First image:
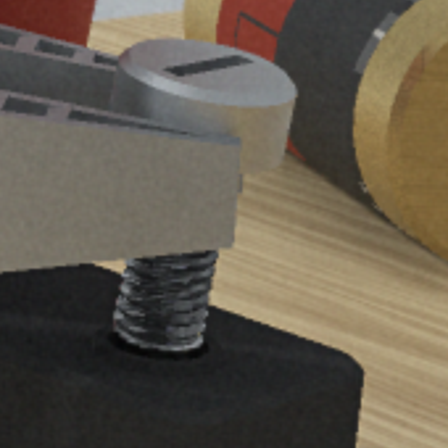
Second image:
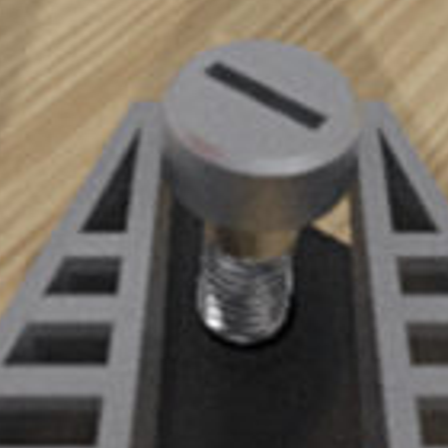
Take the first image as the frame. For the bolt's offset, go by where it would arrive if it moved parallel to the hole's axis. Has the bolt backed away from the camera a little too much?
Yes
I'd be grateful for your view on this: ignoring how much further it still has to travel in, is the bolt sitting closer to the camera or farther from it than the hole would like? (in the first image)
farther
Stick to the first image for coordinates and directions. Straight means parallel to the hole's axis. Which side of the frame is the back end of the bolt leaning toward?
Right
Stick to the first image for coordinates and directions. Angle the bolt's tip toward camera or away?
toward
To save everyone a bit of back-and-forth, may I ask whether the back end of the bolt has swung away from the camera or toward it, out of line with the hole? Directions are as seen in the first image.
Toward
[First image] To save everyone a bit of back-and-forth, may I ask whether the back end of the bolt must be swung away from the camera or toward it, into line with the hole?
Away
